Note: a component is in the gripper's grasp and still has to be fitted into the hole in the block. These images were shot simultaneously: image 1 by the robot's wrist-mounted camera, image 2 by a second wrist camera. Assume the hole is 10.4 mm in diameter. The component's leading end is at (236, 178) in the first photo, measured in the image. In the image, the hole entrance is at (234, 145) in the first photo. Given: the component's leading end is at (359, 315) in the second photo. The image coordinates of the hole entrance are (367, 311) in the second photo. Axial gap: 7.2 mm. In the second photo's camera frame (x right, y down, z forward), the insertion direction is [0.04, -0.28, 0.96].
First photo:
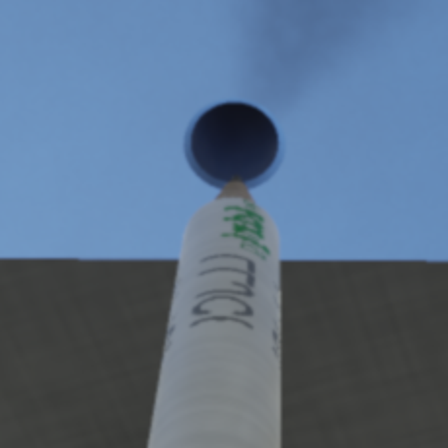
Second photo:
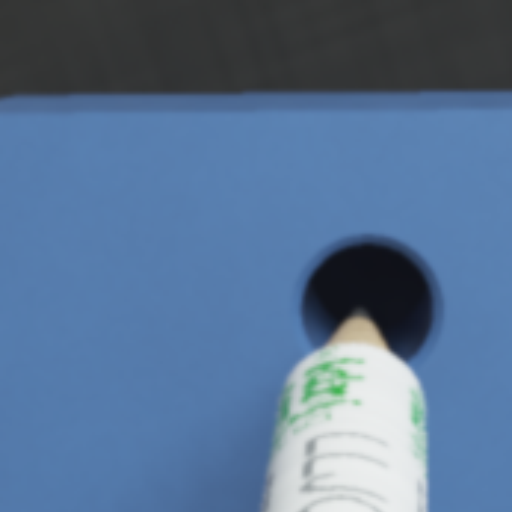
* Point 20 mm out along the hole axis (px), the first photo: (227, 226)
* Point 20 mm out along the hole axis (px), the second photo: (364, 351)
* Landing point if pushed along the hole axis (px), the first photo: (238, 151)
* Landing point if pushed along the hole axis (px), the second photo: (360, 301)
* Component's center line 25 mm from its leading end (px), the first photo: (230, 253)
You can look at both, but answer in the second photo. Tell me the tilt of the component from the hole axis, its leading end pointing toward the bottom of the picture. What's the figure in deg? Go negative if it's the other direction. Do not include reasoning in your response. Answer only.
-9
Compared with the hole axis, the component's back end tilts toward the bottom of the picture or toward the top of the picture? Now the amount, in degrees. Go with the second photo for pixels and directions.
9 degrees down
